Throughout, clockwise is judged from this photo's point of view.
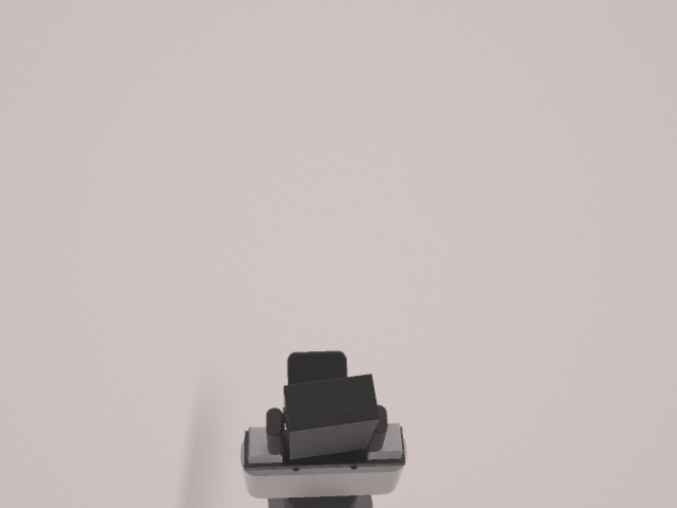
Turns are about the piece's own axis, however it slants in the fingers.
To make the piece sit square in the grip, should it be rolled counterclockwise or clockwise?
Clockwise
